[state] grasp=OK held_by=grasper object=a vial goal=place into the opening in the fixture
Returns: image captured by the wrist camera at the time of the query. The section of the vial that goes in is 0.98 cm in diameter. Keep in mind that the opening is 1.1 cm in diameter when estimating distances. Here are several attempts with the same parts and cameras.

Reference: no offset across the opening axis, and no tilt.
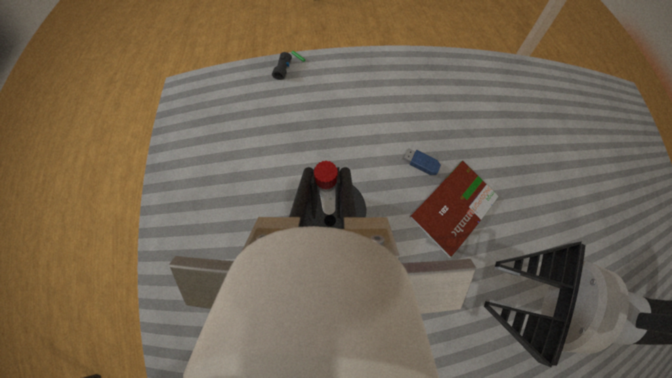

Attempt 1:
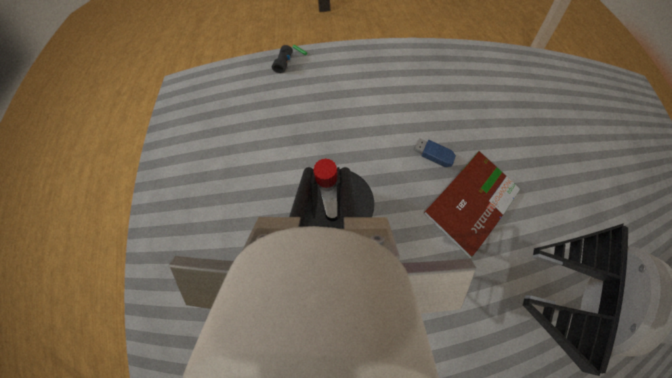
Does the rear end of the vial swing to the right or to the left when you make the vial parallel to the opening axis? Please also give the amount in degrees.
0°

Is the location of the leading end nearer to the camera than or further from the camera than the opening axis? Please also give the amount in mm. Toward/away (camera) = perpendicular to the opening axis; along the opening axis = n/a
0.1 mm nearer
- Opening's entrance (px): (332, 214)

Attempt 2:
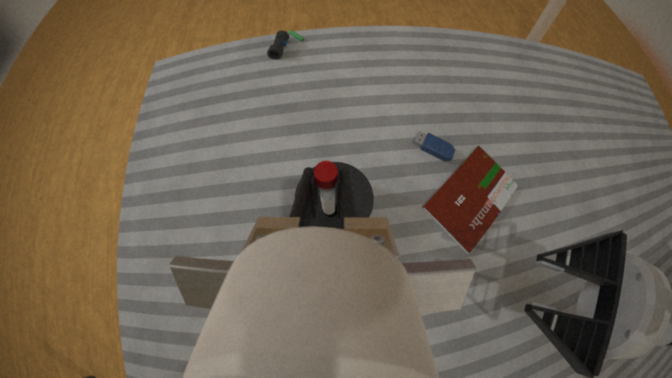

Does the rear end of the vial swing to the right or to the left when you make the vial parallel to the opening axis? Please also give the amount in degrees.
0°

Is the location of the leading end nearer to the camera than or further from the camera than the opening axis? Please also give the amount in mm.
1.1 mm further
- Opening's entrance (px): (331, 209)

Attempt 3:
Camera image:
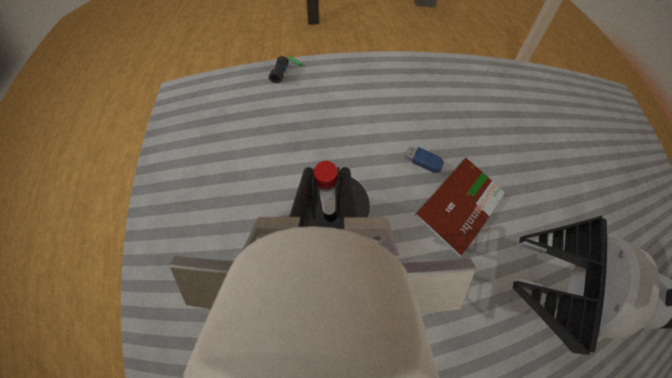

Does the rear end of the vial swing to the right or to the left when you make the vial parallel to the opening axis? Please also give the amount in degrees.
1° right

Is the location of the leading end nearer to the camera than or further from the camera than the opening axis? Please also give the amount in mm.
1.4 mm nearer
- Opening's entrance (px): (330, 215)

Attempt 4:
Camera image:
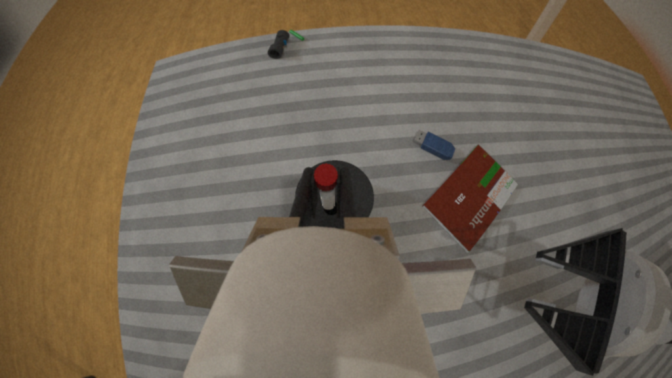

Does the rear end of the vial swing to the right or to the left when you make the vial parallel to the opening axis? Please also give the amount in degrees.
0°

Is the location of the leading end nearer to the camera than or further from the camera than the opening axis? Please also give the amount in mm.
3.5 mm further
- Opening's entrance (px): (331, 208)

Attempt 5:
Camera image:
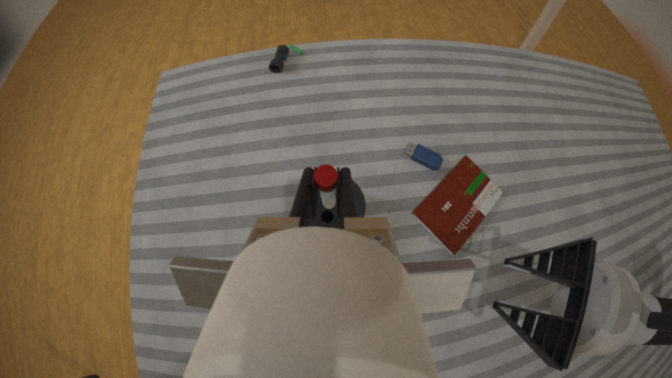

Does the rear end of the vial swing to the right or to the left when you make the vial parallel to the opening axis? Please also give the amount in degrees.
0°

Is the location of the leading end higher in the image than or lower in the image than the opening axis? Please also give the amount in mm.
4.2 mm higher
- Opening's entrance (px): (327, 216)

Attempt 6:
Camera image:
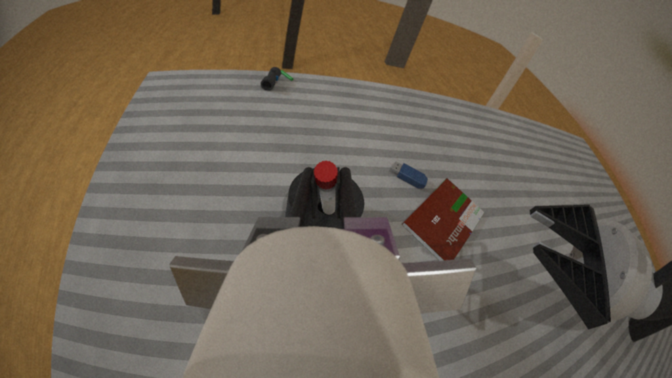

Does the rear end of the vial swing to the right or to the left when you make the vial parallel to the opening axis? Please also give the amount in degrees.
7° right

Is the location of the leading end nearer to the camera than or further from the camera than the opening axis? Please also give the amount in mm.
1.4 mm nearer
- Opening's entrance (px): (324, 206)

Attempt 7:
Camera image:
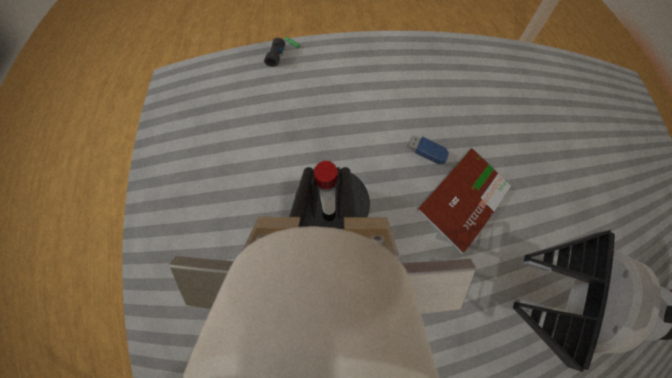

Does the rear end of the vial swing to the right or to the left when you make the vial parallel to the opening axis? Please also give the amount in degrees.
0°

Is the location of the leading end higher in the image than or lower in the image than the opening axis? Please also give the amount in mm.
1.9 mm higher
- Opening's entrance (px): (329, 214)
